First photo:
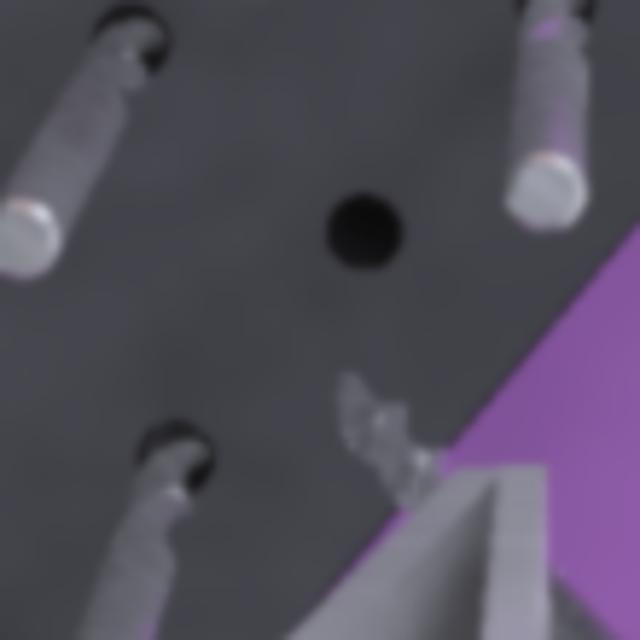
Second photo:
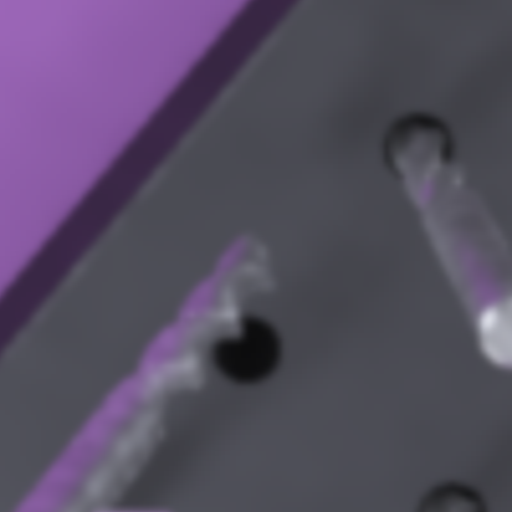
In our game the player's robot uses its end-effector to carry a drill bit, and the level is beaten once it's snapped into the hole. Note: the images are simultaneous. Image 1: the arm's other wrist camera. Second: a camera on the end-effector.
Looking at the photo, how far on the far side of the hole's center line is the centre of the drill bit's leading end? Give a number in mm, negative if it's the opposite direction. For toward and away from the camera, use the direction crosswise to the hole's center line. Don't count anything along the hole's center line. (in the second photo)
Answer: -6.4
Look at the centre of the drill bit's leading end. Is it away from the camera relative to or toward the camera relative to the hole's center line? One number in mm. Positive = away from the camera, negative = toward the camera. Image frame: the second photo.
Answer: -6.4
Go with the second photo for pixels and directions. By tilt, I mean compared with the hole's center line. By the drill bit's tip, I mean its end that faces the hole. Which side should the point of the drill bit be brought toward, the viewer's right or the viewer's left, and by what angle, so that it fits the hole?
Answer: The viewer's left, 17°
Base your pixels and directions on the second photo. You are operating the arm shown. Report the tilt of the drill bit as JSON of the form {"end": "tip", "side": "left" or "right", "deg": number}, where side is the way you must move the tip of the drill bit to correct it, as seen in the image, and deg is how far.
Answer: {"end": "tip", "side": "left", "deg": 17}
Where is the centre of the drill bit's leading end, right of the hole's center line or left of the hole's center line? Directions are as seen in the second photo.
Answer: right
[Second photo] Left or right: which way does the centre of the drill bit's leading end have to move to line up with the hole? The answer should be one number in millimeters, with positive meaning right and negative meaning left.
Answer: -1.7
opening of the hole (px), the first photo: (364, 232)
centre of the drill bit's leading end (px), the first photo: (355, 402)
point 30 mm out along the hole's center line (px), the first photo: (320, 425)
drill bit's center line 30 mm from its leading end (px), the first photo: (527, 594)
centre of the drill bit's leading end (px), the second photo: (256, 260)
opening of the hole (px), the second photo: (246, 349)
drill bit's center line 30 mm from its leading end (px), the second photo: (108, 453)
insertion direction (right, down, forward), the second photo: [0.04, -0.07, 1.00]
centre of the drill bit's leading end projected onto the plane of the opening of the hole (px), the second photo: (249, 232)
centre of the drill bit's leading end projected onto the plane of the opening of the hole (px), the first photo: (363, 364)
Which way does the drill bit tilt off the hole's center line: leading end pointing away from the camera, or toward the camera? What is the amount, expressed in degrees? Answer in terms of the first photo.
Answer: away, 6°
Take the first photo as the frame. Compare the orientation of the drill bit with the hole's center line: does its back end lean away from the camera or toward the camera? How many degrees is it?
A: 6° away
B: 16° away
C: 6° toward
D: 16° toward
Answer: C
